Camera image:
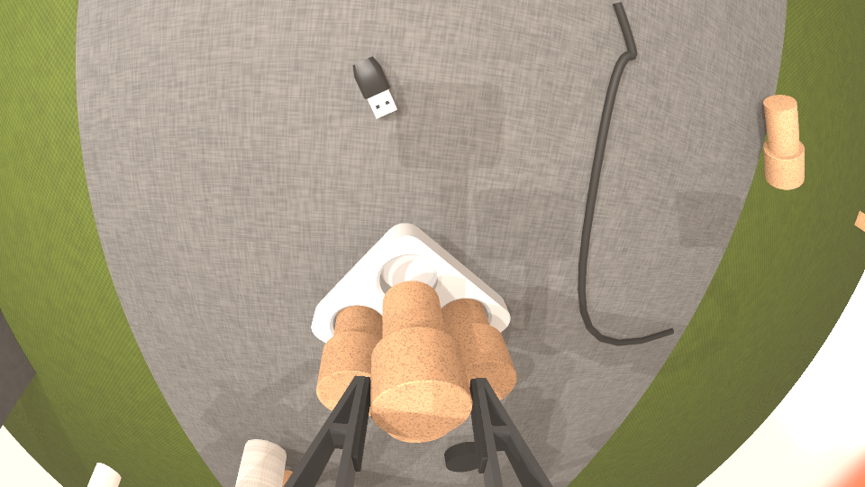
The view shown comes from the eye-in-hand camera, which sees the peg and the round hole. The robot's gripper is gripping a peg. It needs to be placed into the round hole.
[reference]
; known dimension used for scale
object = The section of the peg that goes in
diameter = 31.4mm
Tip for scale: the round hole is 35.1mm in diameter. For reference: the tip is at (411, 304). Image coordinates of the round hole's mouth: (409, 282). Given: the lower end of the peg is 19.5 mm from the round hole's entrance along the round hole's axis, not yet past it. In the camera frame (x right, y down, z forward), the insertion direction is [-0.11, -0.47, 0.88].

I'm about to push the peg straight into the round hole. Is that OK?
Yes. It's lined up and straight, so push it straight in.
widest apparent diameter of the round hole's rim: 59 px
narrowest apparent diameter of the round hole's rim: 48 px
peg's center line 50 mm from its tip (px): (417, 373)
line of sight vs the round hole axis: 34.5 deg
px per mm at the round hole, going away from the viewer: 1.4
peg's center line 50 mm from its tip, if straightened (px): (418, 372)
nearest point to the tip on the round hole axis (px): (410, 302)
